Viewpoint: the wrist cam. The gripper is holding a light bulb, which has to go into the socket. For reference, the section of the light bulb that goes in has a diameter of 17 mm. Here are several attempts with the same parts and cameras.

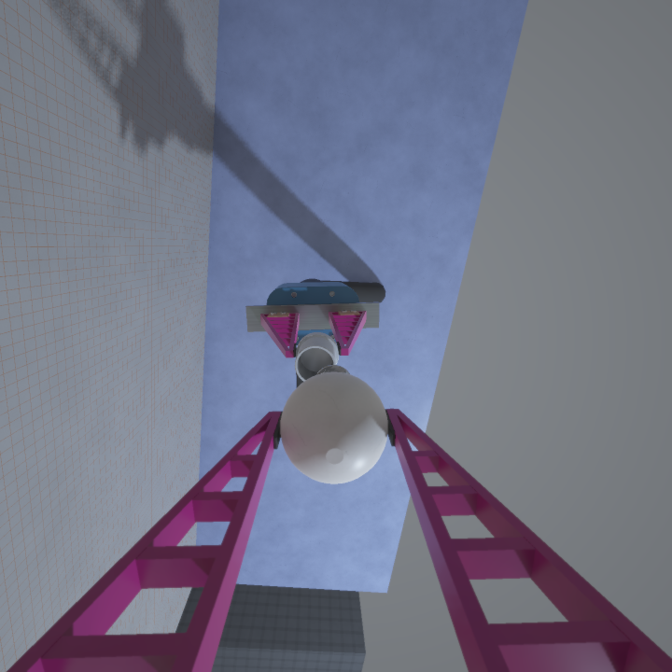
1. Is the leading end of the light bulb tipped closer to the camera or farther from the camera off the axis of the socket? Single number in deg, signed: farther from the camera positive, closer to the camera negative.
-0.1

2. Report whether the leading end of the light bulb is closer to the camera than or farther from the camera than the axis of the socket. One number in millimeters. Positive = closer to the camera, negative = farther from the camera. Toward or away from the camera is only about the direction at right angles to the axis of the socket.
1.6
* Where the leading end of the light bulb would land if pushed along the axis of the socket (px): (333, 363)
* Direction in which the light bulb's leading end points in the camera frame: [-0.01, -0.23, 0.97]

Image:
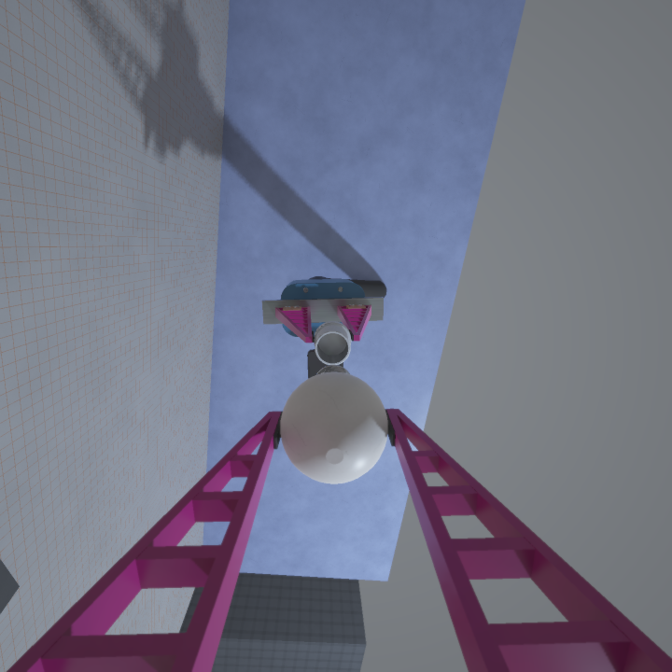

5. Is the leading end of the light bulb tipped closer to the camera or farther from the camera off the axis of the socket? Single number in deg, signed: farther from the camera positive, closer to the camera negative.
0.0

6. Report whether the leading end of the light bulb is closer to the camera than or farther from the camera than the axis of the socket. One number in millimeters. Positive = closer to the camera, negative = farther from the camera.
0.0
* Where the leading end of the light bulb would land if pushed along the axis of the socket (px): (332, 348)
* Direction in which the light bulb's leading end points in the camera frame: [-0.01, -0.23, 0.97]

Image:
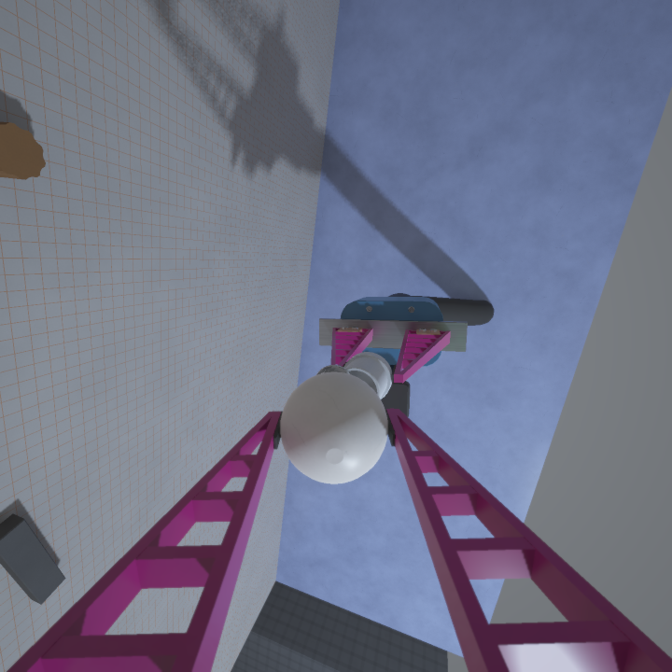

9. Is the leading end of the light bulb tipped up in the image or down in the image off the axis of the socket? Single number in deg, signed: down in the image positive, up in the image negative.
-2.8

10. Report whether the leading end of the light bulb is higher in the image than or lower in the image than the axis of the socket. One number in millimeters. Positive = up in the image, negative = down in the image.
3.8
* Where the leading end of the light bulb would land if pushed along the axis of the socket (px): (335, 380)
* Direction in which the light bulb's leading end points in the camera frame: [-0.01, -0.23, 0.97]

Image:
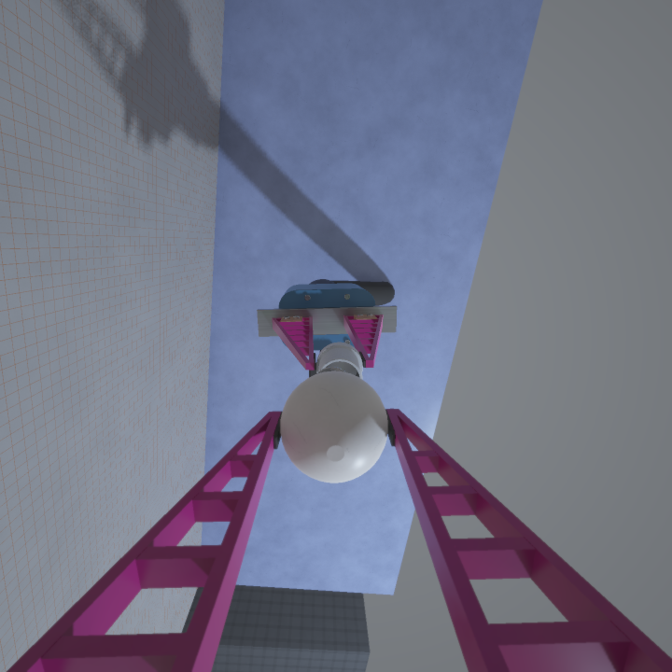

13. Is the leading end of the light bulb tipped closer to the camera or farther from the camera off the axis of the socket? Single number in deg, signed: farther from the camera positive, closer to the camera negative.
2.2

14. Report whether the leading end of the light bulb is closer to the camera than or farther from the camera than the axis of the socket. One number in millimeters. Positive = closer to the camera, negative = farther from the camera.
2.4
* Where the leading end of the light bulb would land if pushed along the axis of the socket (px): (332, 375)
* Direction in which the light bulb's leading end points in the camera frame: [-0.03, -0.20, 0.98]

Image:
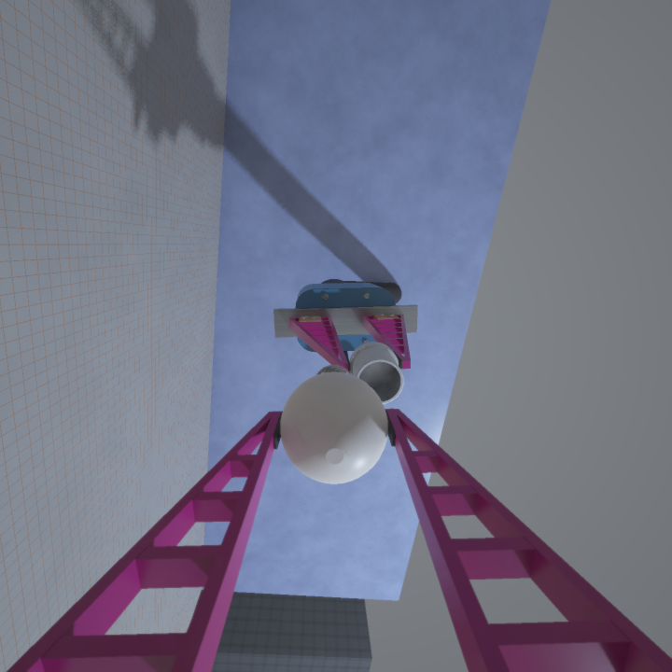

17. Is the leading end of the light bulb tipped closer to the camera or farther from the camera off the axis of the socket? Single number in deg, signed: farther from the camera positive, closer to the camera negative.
0.0

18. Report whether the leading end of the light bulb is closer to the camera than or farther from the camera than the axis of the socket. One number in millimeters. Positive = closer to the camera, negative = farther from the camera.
4.5
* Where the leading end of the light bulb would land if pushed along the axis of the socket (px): (333, 381)
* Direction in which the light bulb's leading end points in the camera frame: [-0.01, -0.23, 0.97]

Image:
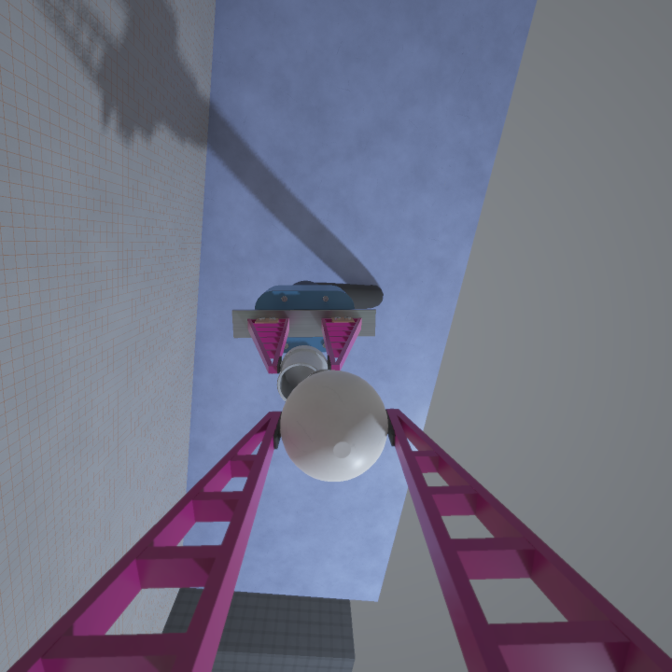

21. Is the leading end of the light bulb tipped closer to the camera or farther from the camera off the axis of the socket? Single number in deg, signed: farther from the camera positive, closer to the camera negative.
4.9

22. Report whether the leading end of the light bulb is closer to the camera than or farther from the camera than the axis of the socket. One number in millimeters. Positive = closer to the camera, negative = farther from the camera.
2.5
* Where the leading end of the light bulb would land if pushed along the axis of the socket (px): (323, 383)
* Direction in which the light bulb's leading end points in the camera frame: [-0.13, -0.16, 0.98]
